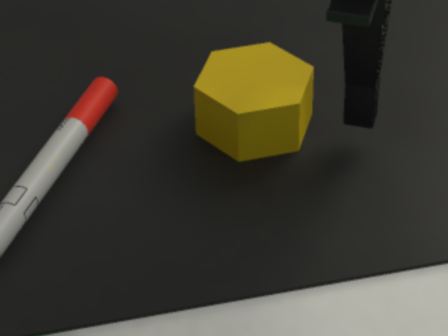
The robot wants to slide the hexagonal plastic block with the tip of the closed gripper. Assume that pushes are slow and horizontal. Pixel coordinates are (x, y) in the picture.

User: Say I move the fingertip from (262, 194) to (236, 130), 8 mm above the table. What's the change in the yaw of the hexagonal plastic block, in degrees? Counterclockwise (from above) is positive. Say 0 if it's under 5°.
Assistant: -25
